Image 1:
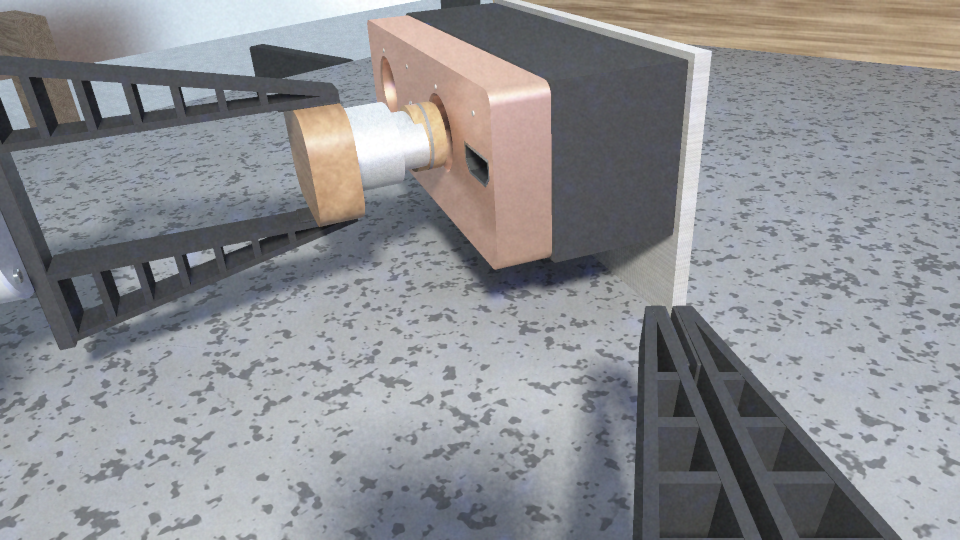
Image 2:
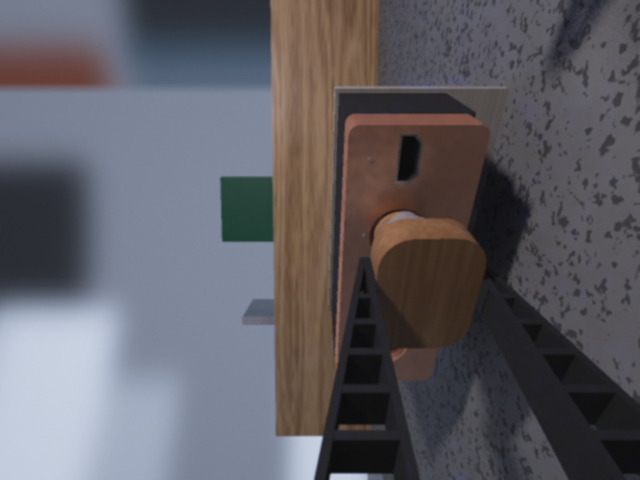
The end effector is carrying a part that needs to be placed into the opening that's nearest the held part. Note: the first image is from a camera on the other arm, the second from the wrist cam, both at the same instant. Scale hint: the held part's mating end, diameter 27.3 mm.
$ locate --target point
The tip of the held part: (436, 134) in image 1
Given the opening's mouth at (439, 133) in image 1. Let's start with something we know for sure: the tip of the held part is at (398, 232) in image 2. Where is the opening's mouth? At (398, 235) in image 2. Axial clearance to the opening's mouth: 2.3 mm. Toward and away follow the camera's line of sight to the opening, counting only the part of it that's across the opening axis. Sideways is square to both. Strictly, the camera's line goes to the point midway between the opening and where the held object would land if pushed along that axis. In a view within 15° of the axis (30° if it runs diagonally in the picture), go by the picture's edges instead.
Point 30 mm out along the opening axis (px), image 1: (370, 145)
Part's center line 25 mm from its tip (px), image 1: (378, 145)
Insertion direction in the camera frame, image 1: [0.94, -0.22, 0.28]
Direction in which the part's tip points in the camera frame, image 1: [0.93, -0.24, 0.30]
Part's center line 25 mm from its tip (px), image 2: (408, 257)
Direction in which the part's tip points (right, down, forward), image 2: [-0.01, -0.50, 0.87]
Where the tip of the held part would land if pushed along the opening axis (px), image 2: (397, 230)
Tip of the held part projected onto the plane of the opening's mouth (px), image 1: (441, 133)
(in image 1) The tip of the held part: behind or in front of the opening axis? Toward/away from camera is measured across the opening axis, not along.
In front
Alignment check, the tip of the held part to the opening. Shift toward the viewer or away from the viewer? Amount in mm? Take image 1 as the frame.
3 mm away
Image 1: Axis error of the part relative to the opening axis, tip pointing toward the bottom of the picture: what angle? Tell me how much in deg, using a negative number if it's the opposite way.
-1.0
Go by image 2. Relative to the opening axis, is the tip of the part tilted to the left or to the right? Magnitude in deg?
1.2° left
